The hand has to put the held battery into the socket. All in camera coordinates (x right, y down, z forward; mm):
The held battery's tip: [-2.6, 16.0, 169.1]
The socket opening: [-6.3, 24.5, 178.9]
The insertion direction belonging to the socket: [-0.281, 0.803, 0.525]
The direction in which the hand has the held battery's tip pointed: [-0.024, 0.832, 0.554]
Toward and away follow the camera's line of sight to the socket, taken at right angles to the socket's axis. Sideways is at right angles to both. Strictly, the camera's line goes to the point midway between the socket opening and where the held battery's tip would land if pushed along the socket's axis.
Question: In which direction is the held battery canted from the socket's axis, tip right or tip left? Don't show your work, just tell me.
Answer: Right
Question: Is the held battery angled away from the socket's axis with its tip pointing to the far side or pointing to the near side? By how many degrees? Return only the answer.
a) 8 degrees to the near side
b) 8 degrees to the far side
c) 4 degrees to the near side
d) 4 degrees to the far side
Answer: d
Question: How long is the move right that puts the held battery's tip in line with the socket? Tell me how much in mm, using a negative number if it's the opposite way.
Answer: -1
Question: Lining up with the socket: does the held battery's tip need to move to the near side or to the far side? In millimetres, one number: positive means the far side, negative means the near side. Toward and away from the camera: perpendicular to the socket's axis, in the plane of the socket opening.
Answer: +3
